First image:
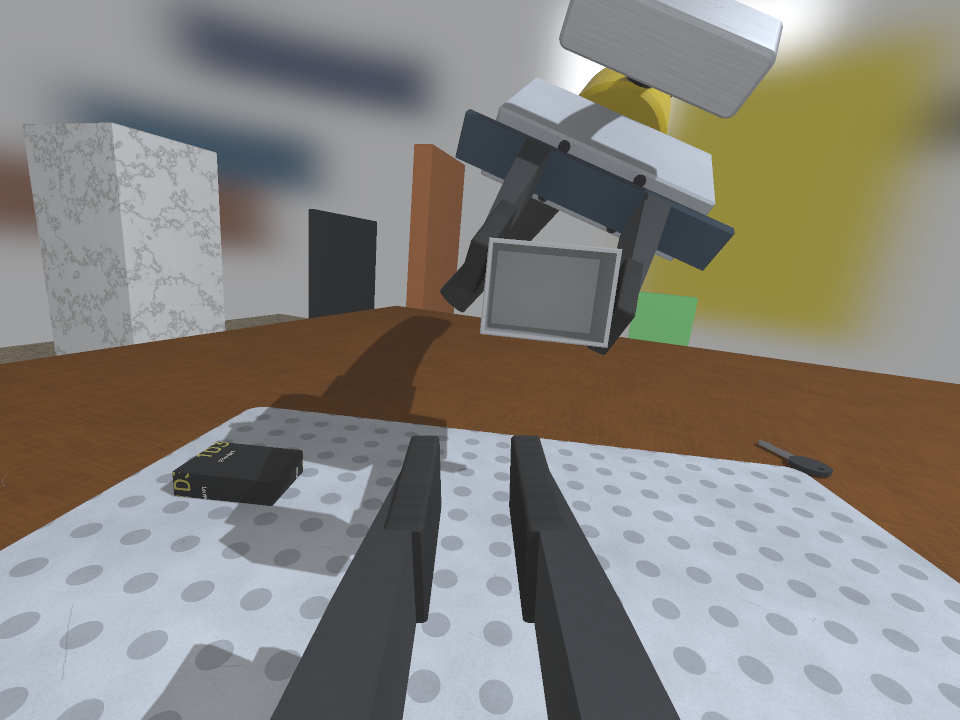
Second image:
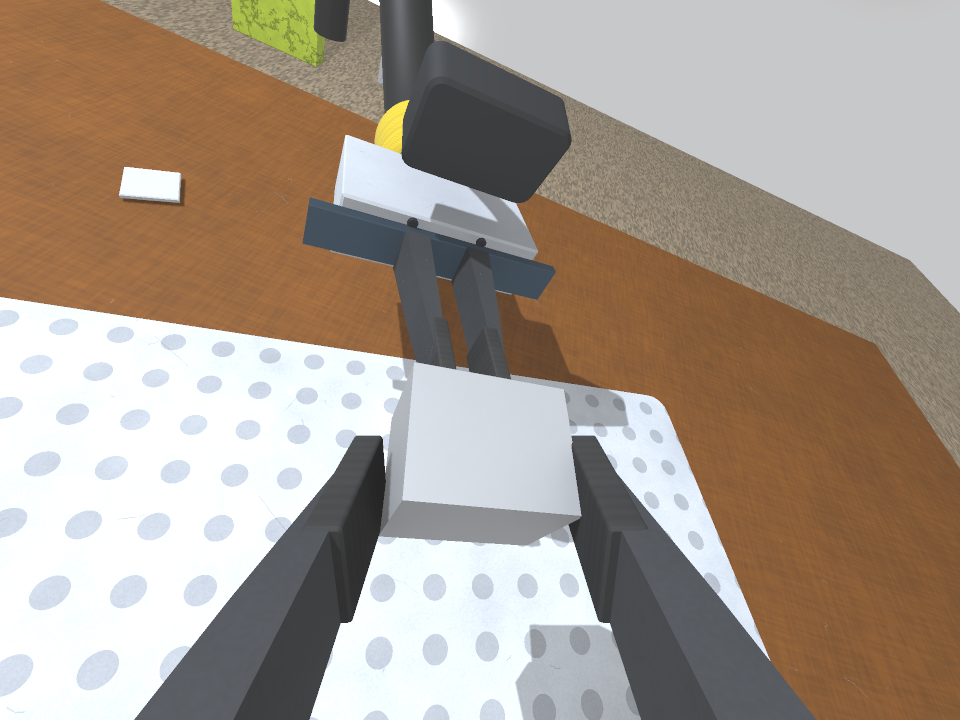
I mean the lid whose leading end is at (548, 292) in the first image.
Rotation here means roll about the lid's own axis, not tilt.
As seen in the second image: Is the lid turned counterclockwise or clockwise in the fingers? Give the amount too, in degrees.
19° clockwise
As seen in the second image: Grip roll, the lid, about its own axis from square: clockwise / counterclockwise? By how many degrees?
19° clockwise
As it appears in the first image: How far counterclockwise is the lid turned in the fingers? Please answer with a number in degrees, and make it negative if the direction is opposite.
+19
